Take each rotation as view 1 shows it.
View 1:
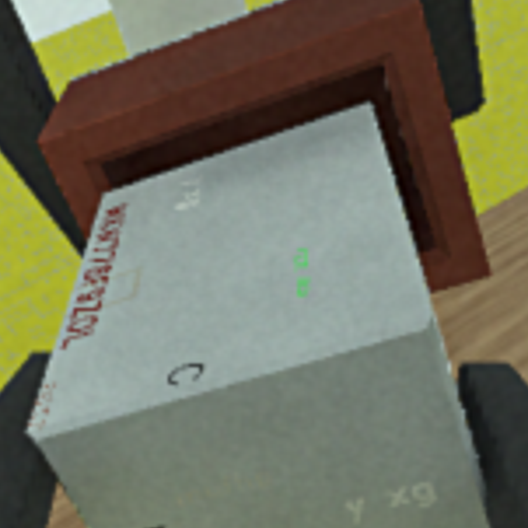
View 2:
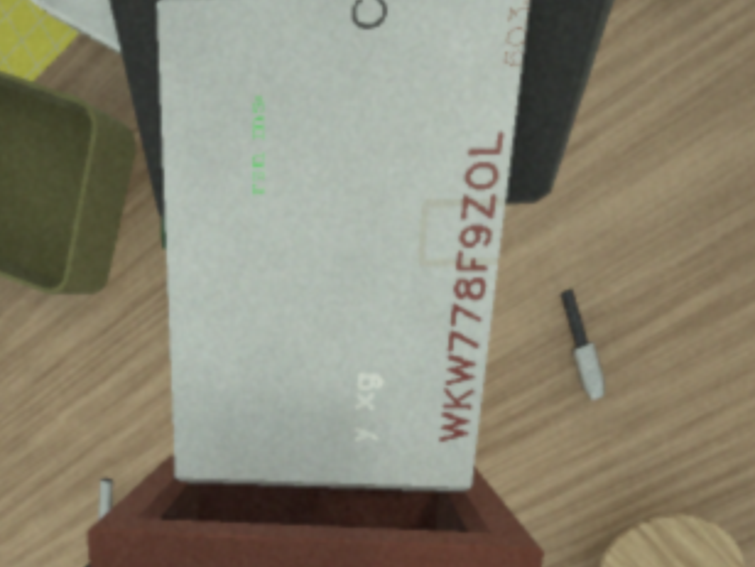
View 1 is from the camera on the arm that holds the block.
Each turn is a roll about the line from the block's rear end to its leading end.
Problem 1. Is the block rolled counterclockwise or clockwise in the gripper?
counterclockwise
